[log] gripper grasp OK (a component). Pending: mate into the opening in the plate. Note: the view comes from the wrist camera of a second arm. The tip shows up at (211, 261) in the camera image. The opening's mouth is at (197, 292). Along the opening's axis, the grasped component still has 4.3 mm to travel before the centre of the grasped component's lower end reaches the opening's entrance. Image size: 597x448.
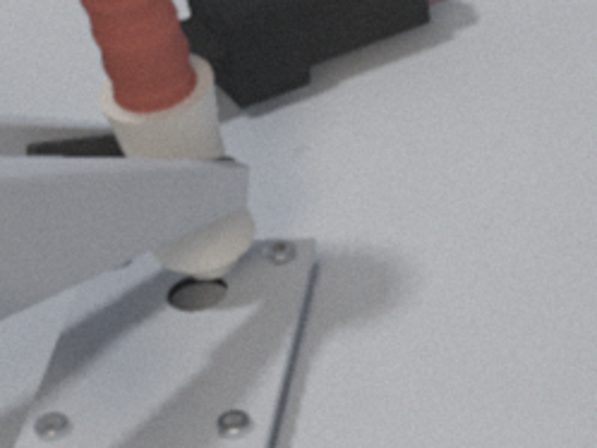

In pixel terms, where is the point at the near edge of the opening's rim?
(201, 310)
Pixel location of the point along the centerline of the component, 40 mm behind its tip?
(146, 58)
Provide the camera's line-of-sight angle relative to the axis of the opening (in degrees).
55.9°
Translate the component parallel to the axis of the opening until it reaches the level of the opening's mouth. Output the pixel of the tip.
(216, 282)
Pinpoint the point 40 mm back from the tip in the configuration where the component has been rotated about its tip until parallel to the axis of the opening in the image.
(157, 45)
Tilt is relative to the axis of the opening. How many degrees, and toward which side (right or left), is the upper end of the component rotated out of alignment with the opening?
3.1° to the left
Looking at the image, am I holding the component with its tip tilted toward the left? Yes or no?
No
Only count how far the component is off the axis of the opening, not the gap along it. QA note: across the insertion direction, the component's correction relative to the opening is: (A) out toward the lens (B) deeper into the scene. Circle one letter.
A
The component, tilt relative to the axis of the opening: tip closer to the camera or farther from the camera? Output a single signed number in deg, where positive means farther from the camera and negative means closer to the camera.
4.3
